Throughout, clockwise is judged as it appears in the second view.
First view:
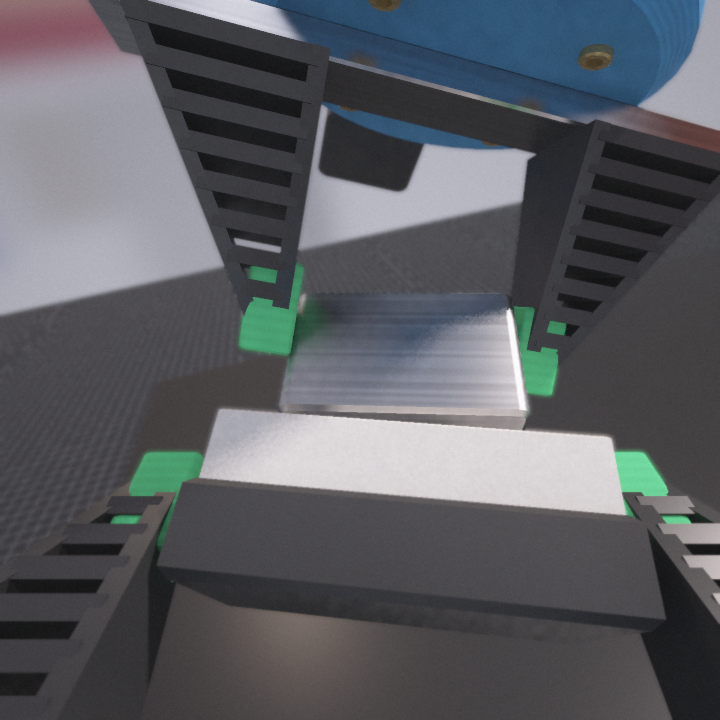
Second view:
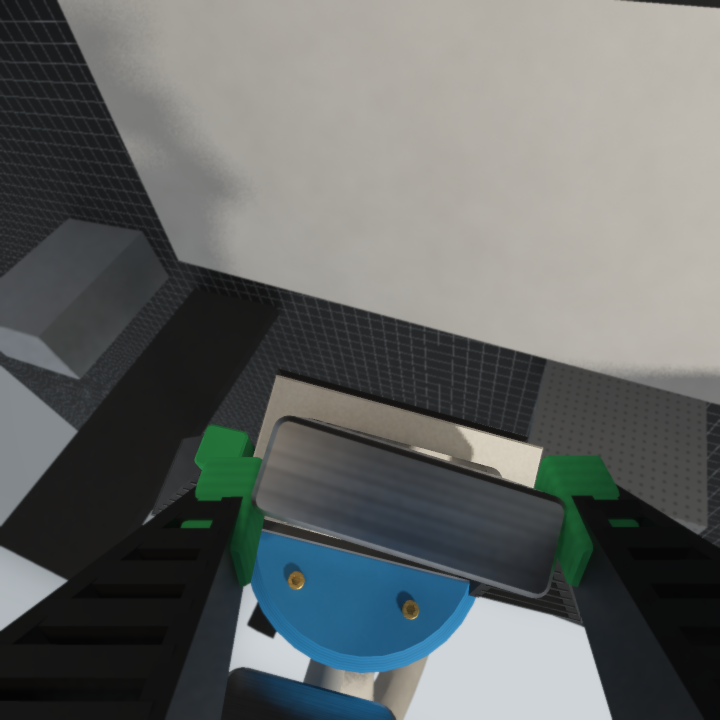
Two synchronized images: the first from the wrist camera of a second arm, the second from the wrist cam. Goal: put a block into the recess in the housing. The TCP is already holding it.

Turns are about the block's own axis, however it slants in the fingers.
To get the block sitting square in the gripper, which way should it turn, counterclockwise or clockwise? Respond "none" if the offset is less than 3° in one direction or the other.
counterclockwise
